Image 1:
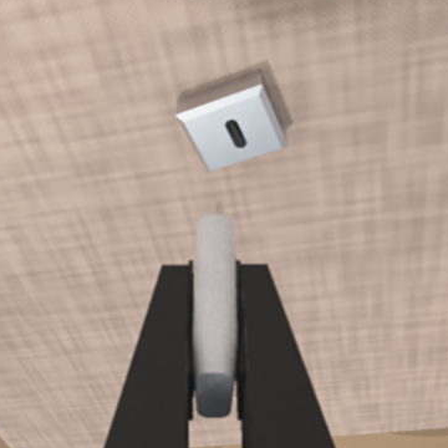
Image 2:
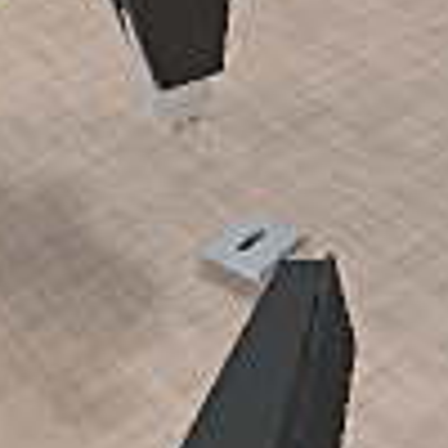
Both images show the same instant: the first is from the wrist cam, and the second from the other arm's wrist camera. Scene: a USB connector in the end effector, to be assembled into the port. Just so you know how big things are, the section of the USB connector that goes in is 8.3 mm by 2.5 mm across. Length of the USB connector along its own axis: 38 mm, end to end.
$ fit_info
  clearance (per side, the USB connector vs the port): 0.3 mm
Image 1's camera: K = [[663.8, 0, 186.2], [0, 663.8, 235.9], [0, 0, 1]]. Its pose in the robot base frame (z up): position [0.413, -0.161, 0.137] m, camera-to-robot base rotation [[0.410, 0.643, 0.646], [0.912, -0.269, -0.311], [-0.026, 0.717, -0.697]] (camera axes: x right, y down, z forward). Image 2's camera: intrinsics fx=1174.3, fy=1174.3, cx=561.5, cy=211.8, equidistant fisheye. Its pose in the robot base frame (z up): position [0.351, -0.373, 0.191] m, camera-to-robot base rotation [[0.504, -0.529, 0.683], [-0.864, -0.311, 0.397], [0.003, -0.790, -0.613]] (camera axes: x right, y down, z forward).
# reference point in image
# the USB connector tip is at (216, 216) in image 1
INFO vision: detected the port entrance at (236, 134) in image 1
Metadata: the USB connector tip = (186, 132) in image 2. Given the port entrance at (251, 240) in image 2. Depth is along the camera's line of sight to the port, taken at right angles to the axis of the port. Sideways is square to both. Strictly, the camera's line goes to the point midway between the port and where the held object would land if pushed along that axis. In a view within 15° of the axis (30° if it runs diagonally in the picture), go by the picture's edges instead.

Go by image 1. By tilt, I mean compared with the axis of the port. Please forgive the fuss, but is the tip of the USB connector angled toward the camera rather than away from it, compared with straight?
No

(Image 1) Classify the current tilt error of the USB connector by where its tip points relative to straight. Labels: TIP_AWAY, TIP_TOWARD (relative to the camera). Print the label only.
TIP_AWAY

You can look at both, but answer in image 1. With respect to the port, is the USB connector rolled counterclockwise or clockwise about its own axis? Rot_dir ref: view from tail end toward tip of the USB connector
clockwise

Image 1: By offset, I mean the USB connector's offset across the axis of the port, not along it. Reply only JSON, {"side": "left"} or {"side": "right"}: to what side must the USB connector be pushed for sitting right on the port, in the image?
{"side": "right"}

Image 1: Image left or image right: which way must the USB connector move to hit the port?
Image right

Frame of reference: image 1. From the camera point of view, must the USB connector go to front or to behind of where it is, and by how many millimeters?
To behind, 11.9 mm

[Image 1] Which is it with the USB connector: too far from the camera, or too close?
Too close to the camera, 11.9 mm.

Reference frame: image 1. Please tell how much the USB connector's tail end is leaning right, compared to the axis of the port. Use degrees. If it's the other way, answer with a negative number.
-1

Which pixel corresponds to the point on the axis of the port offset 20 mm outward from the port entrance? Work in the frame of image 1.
(238, 190)

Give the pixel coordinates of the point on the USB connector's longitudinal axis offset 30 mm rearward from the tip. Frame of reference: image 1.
(214, 349)

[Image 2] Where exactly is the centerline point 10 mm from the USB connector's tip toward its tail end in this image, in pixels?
(177, 95)

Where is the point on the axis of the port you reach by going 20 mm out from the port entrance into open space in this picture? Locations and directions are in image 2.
(238, 176)

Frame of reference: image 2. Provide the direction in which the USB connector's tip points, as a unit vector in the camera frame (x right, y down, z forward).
[0.01, 0.77, 0.63]

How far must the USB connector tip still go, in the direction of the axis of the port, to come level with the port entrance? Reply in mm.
40.5 mm

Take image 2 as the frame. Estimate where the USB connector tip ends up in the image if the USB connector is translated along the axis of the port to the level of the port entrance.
(217, 269)

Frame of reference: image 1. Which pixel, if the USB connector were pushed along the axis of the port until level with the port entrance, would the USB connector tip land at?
(215, 92)

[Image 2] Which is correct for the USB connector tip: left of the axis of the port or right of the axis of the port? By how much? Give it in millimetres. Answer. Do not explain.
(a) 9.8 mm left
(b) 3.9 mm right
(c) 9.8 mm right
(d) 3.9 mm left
a
